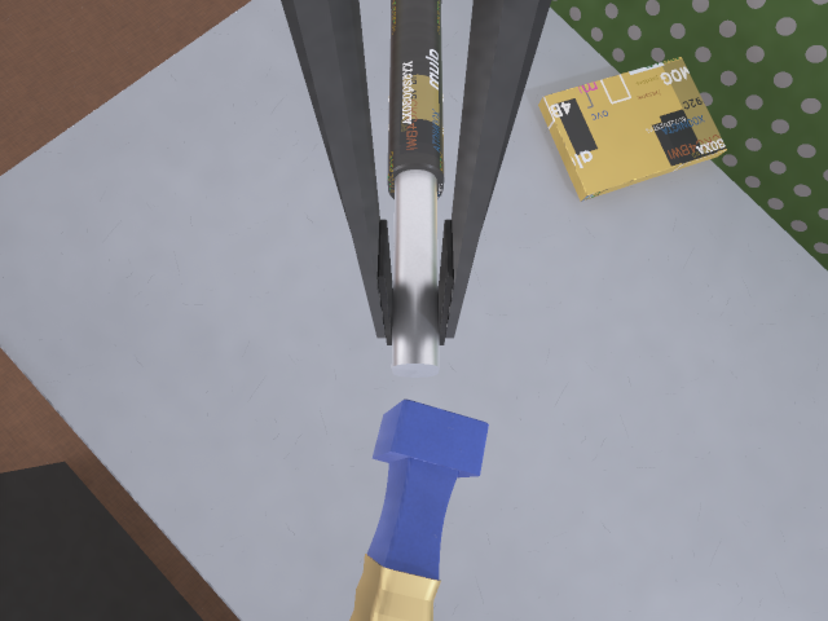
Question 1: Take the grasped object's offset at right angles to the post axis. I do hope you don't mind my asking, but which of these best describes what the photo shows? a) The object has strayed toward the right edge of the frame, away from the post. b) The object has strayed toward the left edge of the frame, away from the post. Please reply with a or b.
a
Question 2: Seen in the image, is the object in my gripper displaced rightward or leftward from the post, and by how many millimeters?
Rightward, 4.6 mm
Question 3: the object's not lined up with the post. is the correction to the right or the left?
to the left
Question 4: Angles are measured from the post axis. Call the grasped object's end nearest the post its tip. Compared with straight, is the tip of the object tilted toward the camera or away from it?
The tip is tilted 4.9° away from the camera.
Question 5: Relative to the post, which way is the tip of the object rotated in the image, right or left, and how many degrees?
Right, 13.0 degrees
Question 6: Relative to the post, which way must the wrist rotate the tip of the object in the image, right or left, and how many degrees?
Left, 13.0 degrees
